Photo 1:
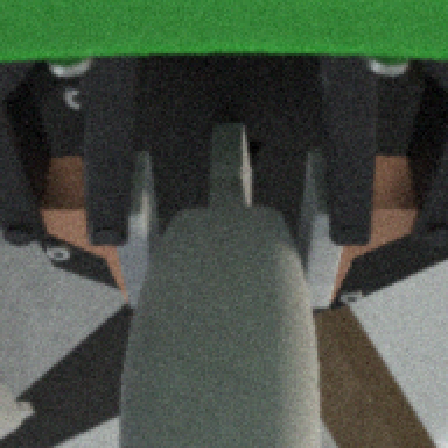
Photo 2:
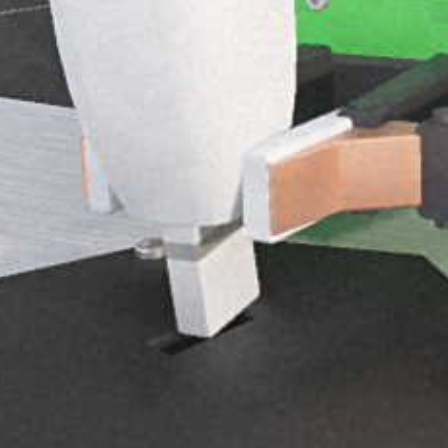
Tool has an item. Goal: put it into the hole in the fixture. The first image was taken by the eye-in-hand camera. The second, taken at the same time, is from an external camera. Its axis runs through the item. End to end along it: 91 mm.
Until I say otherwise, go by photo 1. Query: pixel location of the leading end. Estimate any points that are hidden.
(233,148)

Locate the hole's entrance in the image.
(236,165)

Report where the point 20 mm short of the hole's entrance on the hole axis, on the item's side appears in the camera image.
(234,244)

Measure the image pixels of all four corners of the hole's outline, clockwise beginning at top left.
(234,137), (263,143), (239,189), (212,185)

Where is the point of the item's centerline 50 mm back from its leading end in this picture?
(226,376)

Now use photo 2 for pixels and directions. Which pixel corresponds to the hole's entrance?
(203,329)

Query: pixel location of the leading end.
(220,314)

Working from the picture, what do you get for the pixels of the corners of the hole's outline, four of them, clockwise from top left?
(150,342), (233,306), (255,316), (172,353)

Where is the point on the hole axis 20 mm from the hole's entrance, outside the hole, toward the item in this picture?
(186,221)

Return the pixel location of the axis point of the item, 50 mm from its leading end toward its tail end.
(177,36)

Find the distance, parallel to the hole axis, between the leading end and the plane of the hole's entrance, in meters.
0.0001 m

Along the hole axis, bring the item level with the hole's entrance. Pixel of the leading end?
(220,314)

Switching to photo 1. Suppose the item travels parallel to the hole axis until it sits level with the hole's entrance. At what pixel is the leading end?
(233,148)

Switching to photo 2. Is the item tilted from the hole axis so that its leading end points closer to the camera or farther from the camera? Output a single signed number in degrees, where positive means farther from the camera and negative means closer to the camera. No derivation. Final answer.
0

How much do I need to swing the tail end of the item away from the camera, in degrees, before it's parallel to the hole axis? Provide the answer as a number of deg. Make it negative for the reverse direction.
0

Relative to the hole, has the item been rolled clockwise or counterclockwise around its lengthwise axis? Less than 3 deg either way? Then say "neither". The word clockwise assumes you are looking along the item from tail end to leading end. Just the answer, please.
counterclockwise

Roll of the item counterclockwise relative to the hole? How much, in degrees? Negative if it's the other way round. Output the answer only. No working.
+23

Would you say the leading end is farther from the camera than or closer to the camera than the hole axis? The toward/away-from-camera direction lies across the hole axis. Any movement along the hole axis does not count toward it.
farther

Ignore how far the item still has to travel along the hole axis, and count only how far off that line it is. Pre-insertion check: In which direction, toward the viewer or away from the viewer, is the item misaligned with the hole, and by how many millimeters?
Away from the viewer, 4.9 mm

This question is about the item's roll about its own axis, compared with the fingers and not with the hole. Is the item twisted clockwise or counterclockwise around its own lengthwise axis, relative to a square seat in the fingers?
counterclockwise

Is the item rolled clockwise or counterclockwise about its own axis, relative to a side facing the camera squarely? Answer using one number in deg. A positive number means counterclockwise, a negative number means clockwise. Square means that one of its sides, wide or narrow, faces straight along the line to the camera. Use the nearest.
-33

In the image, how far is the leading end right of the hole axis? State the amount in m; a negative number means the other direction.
+0.0032

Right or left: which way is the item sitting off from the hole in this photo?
right
